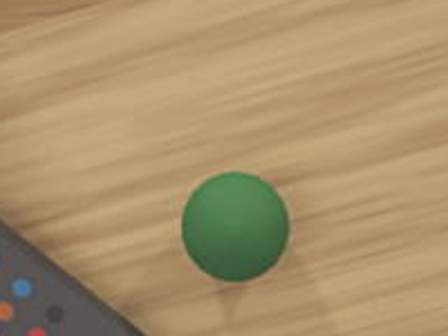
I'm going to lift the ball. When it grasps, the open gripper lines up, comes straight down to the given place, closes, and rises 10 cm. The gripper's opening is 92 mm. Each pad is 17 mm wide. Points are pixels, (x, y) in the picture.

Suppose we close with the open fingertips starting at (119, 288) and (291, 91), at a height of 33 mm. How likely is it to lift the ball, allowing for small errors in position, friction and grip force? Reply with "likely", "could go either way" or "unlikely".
unlikely
